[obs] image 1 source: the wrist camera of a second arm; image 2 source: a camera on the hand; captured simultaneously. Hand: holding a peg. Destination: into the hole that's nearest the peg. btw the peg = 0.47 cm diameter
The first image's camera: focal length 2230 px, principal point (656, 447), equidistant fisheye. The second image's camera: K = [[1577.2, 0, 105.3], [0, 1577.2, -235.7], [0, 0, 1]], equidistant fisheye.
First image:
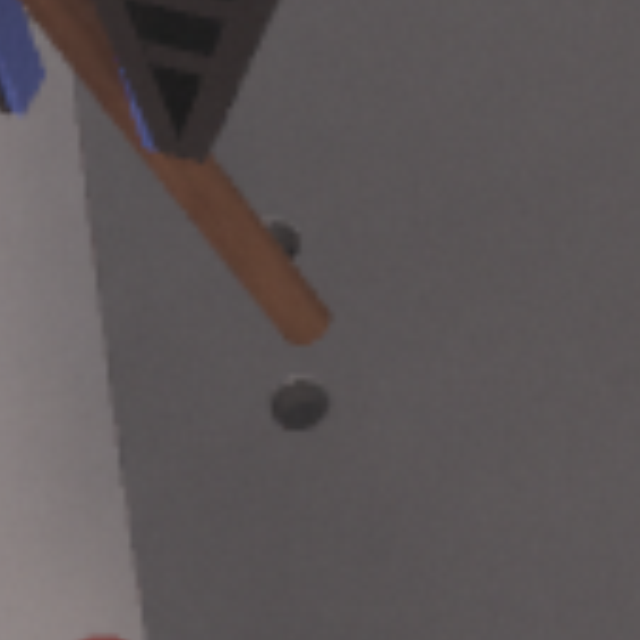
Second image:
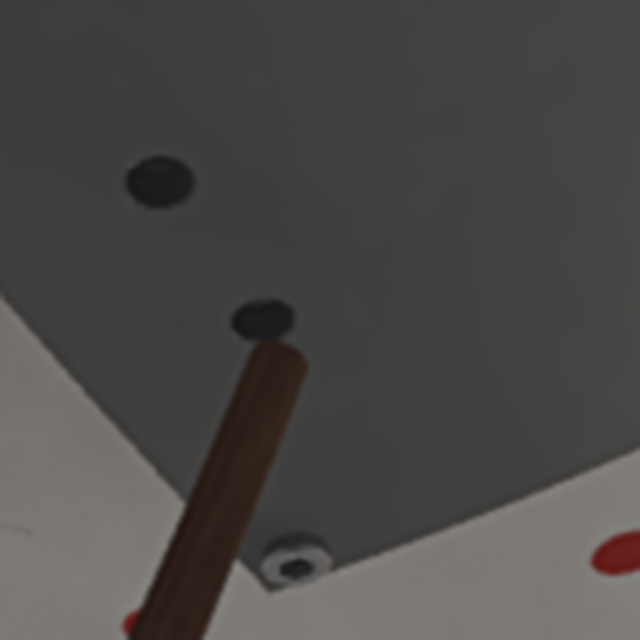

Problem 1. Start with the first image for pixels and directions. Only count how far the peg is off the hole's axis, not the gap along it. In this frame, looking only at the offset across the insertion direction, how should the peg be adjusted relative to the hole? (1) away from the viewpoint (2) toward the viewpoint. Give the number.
2
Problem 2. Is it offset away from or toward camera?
Away
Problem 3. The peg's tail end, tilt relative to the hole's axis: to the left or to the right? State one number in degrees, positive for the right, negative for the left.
-17
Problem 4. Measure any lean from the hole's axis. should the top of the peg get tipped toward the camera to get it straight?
yes
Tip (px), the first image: (306, 324)
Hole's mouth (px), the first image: (299, 403)
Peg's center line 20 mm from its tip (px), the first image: (204, 191)
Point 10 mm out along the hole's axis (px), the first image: (285, 351)
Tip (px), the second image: (278, 362)
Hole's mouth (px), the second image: (263, 322)
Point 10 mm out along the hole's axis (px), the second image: (272, 410)
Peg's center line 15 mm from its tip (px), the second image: (222, 503)
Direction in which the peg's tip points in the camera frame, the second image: [0.34, -0.39, 0.85]
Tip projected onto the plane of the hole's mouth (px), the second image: (270, 289)
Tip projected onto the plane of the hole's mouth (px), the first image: (317, 368)
